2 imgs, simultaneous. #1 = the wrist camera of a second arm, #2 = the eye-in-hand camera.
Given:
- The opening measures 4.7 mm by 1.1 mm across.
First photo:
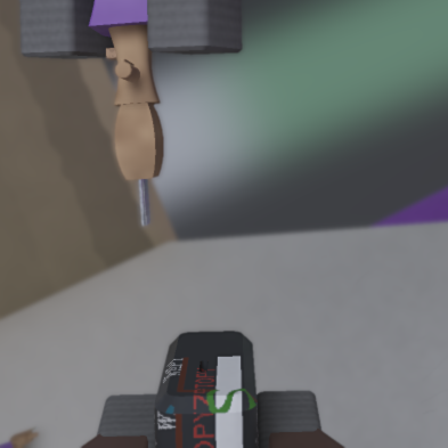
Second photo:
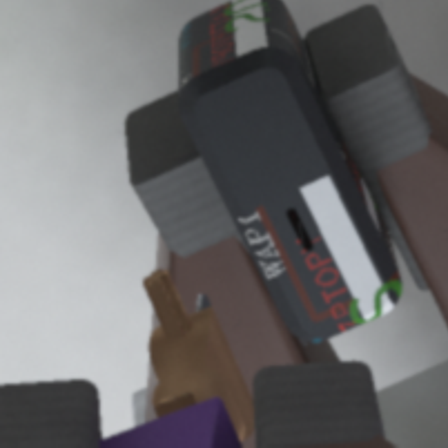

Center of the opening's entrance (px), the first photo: [203, 366]
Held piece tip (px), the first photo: [146, 224]
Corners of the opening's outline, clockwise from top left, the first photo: [200, 360], [208, 360], [207, 372], [198, 372]
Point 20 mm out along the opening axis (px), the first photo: [200, 207]
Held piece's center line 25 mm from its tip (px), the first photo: [132, 34]
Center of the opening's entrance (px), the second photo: [299, 229]
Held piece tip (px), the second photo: [211, 314]
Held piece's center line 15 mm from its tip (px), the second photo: [199, 408]
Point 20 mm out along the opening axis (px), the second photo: [316, 339]
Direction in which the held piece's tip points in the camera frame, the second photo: [0.02, -0.16, 0.99]
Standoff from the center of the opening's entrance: 17 mm
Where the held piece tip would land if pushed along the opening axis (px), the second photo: [208, 221]
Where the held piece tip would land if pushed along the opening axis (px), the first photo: [149, 356]
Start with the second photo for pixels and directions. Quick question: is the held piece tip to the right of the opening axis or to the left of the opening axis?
Left
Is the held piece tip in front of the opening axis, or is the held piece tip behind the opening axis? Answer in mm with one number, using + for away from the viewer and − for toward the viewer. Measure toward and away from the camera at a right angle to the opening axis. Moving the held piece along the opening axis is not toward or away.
-2
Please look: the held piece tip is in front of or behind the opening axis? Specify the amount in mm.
In front, 2 mm
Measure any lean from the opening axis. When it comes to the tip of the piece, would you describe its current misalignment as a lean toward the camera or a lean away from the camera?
Away
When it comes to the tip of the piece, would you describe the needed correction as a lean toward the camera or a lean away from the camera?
Toward
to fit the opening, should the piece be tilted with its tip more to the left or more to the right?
left
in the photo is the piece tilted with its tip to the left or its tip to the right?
right
